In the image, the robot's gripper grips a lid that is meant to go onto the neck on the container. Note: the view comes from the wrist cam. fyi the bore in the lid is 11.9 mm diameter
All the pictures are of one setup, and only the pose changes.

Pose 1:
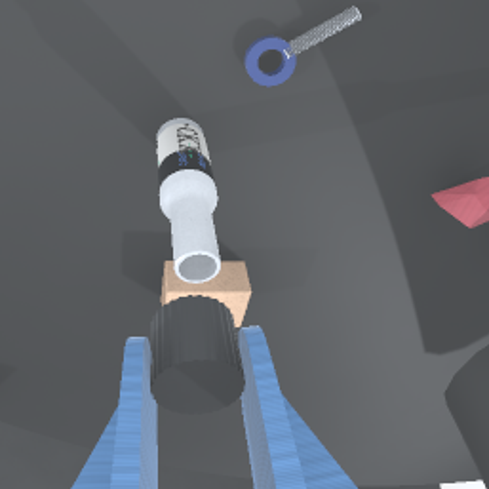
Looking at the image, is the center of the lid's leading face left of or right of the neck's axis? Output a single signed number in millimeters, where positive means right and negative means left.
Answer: -2
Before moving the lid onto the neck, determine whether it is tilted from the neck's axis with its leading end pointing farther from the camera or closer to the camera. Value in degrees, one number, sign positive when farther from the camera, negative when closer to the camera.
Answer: 8.2
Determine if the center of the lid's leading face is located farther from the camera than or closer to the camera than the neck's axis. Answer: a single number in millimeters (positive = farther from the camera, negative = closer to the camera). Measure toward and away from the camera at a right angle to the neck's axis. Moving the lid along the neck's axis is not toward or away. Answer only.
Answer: -5
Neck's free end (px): [197, 268]
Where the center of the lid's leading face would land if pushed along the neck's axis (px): [185, 254]

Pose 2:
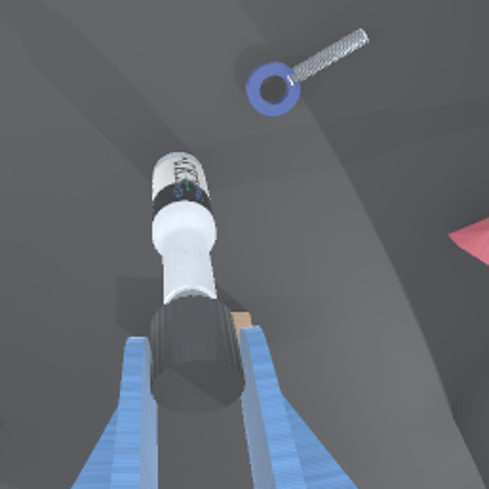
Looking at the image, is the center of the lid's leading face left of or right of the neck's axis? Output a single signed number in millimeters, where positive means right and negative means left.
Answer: 0
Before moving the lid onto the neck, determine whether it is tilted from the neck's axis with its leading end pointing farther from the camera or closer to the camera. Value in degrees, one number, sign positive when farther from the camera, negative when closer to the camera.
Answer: 0.0
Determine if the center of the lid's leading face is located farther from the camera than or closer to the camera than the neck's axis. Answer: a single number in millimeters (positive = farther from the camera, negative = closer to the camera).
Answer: 0
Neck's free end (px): [190, 306]
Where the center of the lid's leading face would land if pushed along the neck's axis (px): [190, 306]

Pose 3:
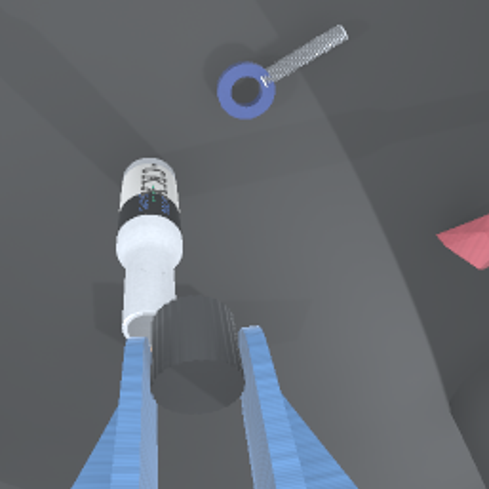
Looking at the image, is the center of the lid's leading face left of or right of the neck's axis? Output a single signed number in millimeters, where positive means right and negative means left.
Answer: 8
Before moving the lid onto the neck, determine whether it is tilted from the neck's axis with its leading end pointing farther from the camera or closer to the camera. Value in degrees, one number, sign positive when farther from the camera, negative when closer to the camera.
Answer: 2.1
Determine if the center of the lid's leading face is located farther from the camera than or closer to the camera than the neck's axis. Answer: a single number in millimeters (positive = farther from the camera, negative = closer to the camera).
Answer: -1
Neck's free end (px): [150, 330]
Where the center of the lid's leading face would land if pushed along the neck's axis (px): [192, 323]

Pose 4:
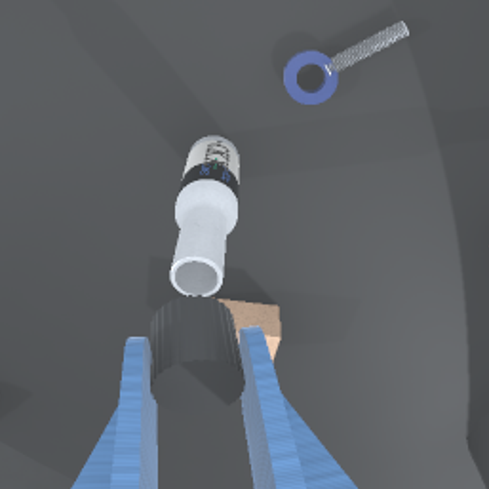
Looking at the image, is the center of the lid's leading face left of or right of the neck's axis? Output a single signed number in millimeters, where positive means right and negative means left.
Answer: 1
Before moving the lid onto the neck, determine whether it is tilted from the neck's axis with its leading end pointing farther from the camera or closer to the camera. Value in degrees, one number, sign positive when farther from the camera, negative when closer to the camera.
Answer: 0.7
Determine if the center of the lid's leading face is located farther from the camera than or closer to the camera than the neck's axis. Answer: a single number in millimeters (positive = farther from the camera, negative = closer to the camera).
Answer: 4
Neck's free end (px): [196, 278]
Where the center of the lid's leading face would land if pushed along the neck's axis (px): [197, 294]
